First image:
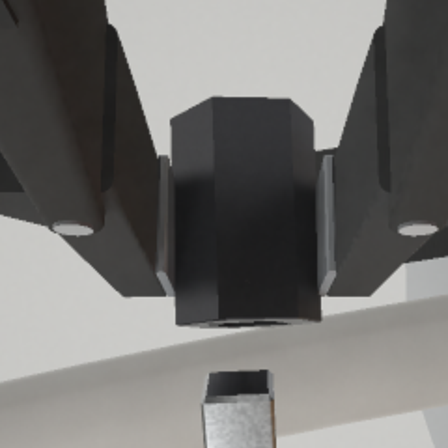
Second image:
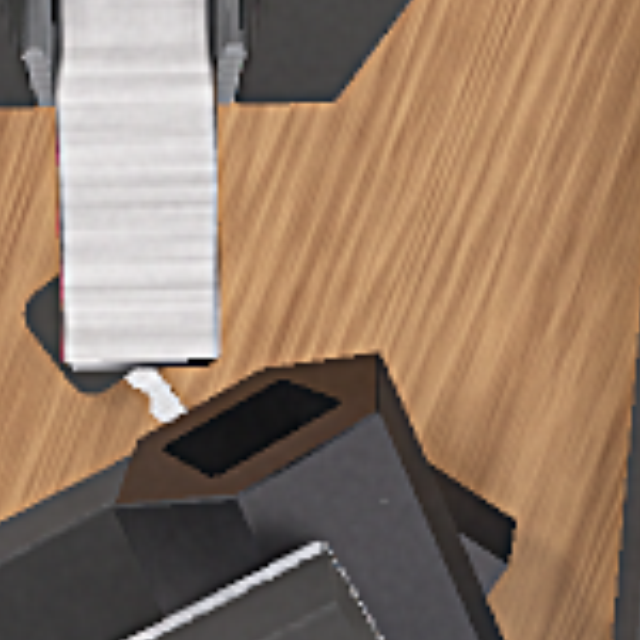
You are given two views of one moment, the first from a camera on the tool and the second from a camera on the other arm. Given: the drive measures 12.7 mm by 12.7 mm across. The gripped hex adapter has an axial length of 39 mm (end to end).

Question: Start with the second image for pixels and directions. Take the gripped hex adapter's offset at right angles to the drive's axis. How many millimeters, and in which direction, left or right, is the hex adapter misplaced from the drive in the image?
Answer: 9 mm, right
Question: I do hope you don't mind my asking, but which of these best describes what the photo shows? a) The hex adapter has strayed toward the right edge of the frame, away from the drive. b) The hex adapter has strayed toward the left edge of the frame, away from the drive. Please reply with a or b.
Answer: a
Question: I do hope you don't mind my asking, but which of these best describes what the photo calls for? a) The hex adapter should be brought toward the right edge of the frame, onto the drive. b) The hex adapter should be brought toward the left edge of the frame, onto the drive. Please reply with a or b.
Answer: b
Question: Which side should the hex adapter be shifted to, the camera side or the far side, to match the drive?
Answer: The camera side, 3 mm.
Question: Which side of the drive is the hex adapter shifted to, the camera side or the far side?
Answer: The far side, 3 mm.
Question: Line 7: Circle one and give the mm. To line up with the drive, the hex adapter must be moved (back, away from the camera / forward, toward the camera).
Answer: Forward, toward the camera, 3 mm
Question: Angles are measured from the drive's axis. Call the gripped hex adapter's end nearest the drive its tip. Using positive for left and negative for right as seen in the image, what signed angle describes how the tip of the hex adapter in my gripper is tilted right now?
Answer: 23°
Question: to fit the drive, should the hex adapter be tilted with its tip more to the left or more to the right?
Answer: right
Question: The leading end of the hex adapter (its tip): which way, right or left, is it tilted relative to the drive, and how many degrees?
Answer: Left, 23°
